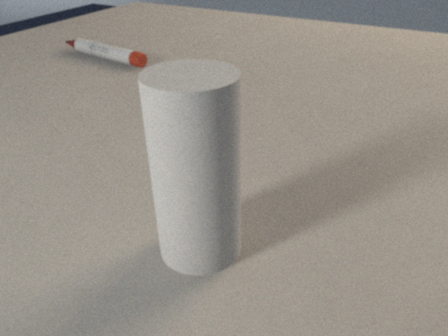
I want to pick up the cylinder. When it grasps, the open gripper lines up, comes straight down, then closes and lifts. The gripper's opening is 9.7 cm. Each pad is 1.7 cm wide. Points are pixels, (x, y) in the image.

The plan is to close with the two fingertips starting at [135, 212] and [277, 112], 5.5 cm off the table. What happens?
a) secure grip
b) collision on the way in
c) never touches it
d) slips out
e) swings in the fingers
a
